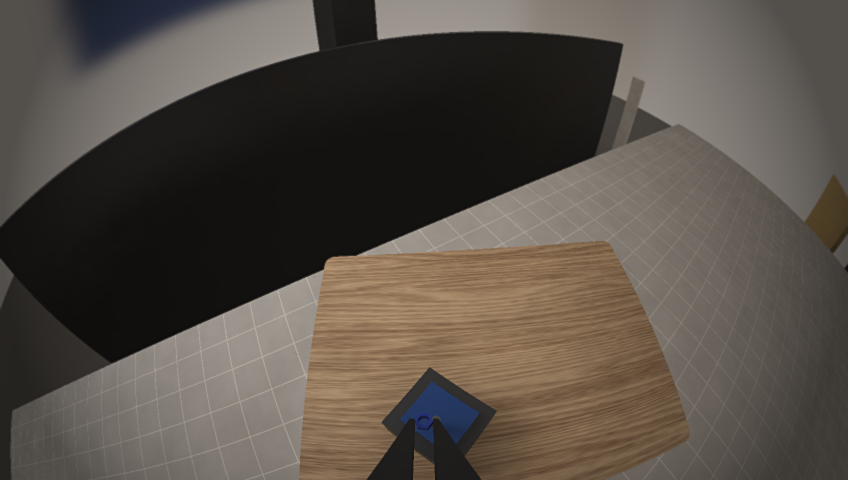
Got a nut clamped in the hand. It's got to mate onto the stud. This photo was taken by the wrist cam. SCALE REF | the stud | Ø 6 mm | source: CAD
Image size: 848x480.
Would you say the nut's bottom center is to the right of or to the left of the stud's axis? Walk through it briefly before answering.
Bottom at (424, 423), stud at (436, 419)
Gap along the axis ≈ 7.7 mm
Pushed straight on, it lands at (424, 425)
Its miss has a component of 11.6 px to the left
Scale that way ≈ 1.6 px/mm
Offset = 11.6 / 1.6 = 7.2 mm
=> left
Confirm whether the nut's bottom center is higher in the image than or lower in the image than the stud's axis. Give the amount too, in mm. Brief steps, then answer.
Bottom at (424, 423), stud at (436, 419)
Gap along the axis ≈ 7.7 mm
Pushed straight on, it lands at (424, 425)
Its miss has a component of 5.3 px toward the bottom of the picture
Scale that way ≈ 1.49 px/mm
Offset = 5.3 / 1.49 = 3.6 mm
=> 3.6 mm lower
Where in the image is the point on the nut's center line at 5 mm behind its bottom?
(423, 420)
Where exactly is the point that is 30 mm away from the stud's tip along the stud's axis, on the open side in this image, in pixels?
(436, 409)
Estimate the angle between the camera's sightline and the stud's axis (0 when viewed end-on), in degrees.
11
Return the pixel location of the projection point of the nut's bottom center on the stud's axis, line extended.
(436, 417)
